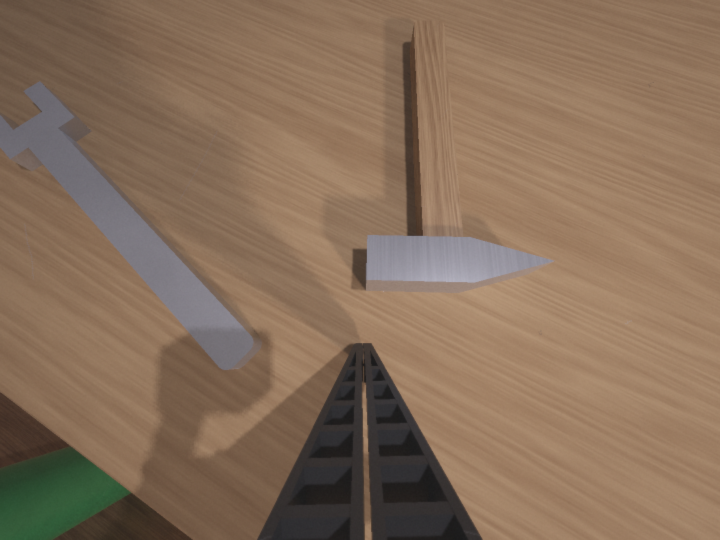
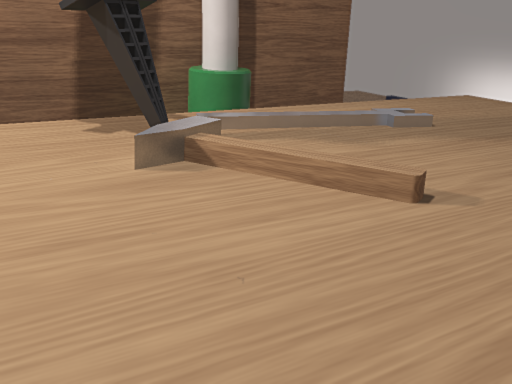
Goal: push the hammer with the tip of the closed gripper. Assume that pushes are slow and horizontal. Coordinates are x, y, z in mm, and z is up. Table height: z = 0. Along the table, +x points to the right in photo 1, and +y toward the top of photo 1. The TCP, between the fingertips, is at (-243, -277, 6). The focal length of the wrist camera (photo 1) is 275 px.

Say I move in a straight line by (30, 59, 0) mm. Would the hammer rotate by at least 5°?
Yes

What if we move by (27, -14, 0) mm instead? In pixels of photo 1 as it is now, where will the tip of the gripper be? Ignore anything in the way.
(420, 384)

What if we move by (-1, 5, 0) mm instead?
(361, 343)

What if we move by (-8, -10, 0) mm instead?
(346, 374)

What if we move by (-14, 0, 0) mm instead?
(336, 353)

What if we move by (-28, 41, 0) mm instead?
(310, 274)
